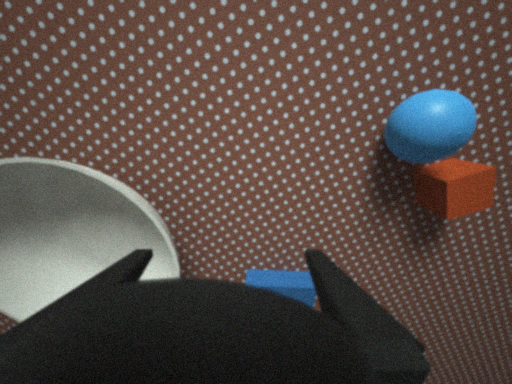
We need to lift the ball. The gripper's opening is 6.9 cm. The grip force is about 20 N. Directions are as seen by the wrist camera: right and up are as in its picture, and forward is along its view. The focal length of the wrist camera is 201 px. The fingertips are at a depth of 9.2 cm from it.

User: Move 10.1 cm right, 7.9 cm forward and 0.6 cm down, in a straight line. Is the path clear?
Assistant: Yes

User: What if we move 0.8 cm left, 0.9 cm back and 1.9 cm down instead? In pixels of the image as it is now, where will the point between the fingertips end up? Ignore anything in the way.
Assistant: (207, 304)

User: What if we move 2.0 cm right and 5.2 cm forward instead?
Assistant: (266, 230)
